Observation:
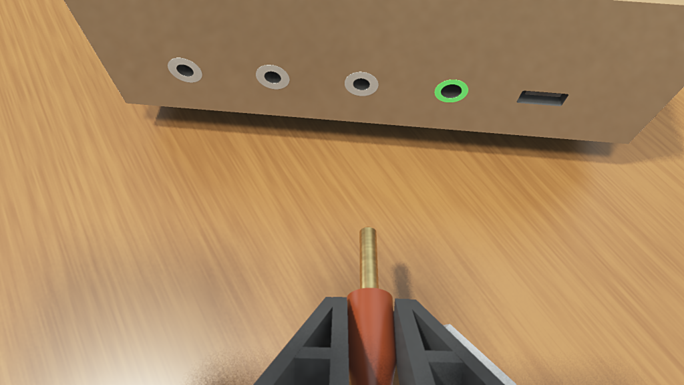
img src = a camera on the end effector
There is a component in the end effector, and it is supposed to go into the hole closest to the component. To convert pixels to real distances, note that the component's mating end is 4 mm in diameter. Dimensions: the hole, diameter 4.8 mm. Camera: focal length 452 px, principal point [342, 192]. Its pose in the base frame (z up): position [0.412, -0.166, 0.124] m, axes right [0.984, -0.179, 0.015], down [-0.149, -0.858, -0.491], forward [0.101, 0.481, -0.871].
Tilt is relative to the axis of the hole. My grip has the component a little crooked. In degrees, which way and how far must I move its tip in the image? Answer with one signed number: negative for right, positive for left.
-4°
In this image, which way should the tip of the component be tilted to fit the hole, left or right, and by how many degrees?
Right, 4 degrees
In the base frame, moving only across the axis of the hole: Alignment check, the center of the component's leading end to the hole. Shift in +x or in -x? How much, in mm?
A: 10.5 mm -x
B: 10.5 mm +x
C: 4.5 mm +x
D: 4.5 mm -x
D
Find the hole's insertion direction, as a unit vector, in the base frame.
[0.27, 0.96, 0.00]
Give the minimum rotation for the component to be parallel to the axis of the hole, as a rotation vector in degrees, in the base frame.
[12, -3, -4]
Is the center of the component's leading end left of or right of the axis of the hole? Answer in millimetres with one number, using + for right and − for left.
4.6
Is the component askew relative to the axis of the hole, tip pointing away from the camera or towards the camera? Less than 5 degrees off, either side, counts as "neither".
Away
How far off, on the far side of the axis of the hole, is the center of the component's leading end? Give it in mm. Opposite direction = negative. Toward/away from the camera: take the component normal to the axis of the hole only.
2.6
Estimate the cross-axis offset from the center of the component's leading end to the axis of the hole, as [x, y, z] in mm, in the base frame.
[-4.5, 1.2, 2.5]
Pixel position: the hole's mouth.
[361, 84]
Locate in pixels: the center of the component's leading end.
[367, 230]
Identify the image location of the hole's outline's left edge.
[352, 83]
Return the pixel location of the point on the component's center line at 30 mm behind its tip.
[370, 356]
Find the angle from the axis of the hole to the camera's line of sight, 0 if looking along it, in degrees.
47 degrees
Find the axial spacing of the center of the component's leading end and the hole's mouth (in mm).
43.1 mm
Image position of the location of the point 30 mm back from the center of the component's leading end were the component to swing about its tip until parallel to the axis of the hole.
[358, 364]
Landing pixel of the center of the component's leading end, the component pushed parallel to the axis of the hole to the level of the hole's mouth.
[377, 91]
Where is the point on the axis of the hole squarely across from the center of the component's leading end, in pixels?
[348, 223]
